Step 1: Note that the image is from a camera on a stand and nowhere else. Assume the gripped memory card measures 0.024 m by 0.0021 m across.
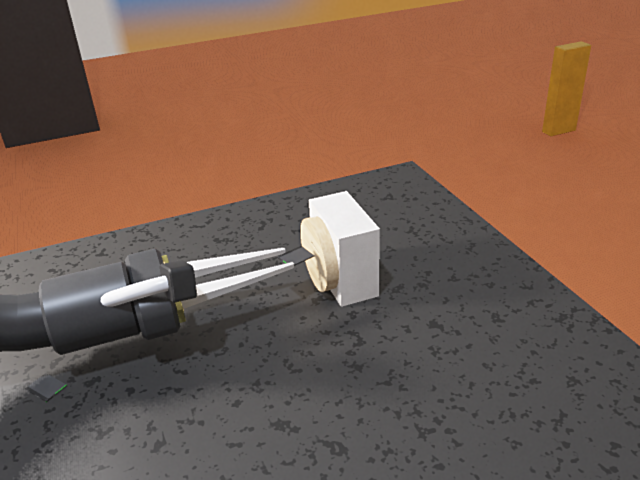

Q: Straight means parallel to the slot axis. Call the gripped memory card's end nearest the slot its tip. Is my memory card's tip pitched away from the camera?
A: Yes.
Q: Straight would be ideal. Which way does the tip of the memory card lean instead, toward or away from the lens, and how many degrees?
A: Away from the lens, 13°
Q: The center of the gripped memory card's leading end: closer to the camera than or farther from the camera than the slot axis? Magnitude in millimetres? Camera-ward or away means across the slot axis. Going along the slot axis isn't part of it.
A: Unclear from this view: probably between 11 mm closer and 7 mm farther. A closer look or another angle would help.
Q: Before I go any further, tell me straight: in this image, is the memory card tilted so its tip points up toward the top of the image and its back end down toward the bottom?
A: Yes
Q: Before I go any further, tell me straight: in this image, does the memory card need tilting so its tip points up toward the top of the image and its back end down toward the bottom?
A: No
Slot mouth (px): (315, 247)
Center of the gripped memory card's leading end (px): (308, 251)
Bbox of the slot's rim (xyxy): [311, 240, 319, 254]
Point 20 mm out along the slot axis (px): (297, 252)
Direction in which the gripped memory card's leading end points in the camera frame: [0.80, -0.36, 0.48]
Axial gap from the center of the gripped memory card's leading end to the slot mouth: 8 mm
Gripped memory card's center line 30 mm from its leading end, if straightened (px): (281, 257)
